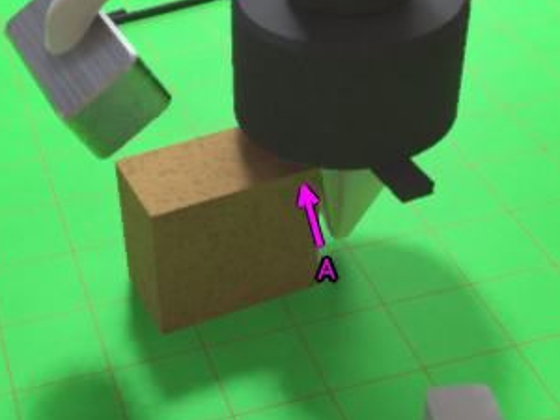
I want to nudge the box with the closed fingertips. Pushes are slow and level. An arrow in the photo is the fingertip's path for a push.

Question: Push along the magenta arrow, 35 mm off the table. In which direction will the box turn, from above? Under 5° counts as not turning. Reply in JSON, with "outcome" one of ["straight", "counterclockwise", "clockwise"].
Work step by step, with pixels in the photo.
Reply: The push goes from (319, 244) to (304, 188).
In the photo, it goes mostly up.
The center of mass is at (219, 224). Projected to the push's height, it's at (218, 211).
The push's line passes right of the center of mass.
Pushing up, right of the center of mass, turns it counterclockwise.
Answer: {"outcome": "counterclockwise"}
